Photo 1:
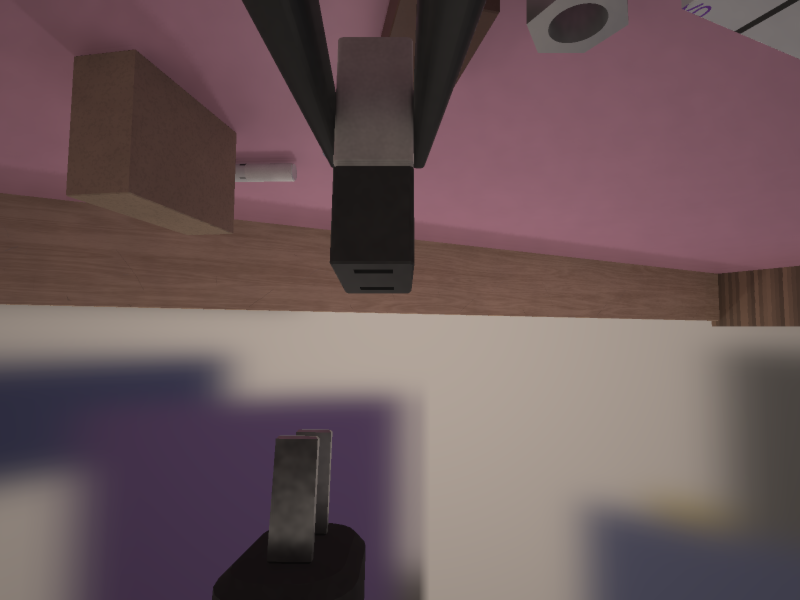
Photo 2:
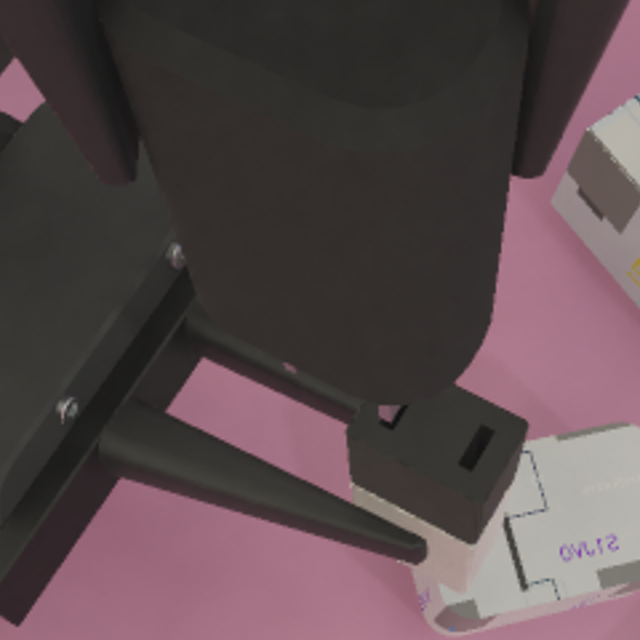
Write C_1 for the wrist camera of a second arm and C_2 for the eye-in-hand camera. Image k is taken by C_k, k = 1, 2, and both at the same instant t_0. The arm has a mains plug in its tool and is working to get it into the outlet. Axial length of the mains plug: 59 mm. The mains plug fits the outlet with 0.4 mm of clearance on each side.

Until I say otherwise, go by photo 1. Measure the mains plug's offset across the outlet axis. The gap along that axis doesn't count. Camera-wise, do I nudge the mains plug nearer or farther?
farther

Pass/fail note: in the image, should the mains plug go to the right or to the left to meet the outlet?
To the right

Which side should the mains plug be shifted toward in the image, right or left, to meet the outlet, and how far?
Right, 11.4 mm

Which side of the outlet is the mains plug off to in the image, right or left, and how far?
Left, 11.4 mm
